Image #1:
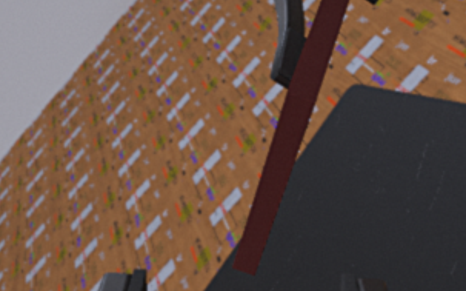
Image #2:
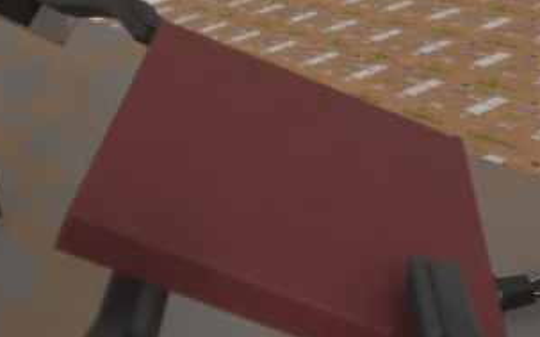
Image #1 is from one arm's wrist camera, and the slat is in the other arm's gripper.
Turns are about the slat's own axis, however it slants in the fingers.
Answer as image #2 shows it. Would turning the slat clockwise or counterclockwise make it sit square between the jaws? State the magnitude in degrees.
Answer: counterclockwise, 21°

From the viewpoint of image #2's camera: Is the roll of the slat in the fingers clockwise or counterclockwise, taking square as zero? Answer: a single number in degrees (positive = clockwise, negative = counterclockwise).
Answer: 21

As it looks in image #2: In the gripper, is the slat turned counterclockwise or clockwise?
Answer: clockwise
